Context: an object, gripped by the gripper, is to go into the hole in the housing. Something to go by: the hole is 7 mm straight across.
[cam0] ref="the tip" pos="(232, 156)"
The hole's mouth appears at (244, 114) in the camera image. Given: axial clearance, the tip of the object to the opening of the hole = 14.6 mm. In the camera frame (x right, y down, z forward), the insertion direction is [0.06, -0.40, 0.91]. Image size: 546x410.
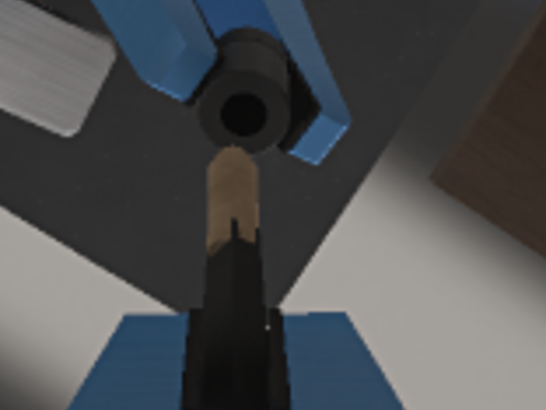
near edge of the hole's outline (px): (245, 92)
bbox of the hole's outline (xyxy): [220, 92, 267, 136]
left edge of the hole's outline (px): (220, 113)
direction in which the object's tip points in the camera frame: [0.02, -0.72, 0.69]
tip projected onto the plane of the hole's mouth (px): (235, 117)
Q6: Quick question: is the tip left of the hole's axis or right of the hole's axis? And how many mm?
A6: left, 1.2 mm
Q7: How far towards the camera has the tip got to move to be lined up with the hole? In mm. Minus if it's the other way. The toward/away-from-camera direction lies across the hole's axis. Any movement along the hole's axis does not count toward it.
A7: 0.6
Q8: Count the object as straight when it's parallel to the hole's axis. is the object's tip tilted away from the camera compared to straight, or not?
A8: no
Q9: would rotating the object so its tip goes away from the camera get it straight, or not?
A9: yes
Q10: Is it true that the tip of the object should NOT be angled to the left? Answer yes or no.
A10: yes
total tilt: 23°
